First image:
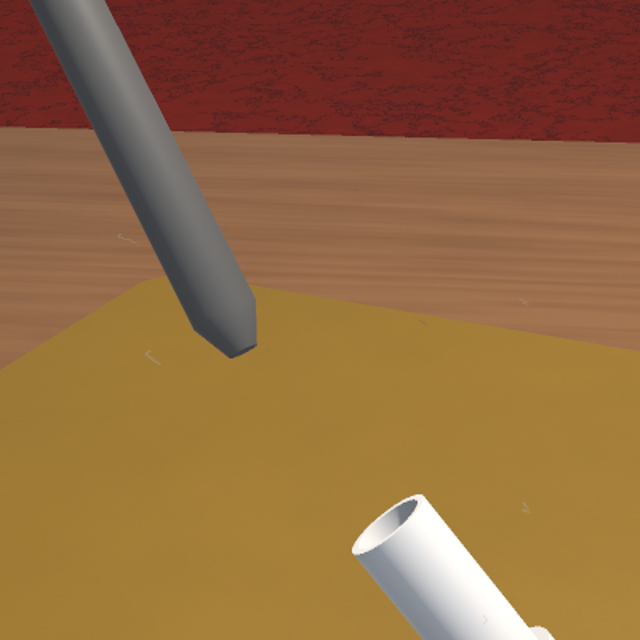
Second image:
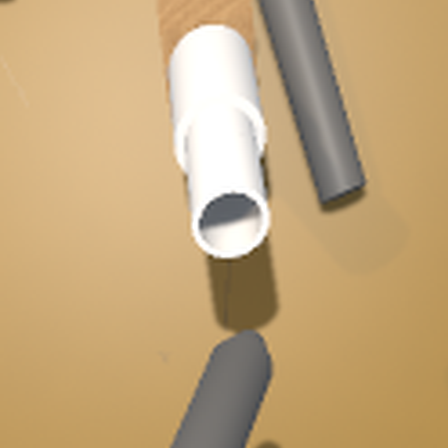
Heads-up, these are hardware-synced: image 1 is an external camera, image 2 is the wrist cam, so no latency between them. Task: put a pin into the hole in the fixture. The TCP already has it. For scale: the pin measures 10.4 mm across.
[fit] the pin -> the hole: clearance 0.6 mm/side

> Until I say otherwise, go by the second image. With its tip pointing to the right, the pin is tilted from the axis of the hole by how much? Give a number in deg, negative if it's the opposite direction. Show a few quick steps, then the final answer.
Tip at [250, 342]
20 mm back along its center line: [218, 421]
If it were straight, that would be at [262, 424]
The difference has a component of 42.9 px to the left
At about 6.71 px/mm, that's 42.9 / 6.71 = 6.4 mm
Its back end leans asin(6.4 / 20) = 19° that way, so its tip points to the right
Final answer: 19
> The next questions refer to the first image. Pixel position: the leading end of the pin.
[243, 351]
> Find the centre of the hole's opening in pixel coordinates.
[387, 524]
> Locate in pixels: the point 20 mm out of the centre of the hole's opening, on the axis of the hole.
[306, 423]
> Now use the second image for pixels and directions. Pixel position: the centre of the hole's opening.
[230, 222]
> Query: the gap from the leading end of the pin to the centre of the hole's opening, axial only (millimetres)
34.6
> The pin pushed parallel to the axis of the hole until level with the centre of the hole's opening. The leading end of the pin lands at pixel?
[234, 223]
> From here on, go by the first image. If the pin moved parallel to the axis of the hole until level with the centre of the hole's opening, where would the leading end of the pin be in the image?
[385, 527]
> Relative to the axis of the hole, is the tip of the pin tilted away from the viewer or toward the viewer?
toward
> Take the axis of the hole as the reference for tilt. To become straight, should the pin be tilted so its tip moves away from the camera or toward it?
It should be tilted so its tip moves away from the camera.
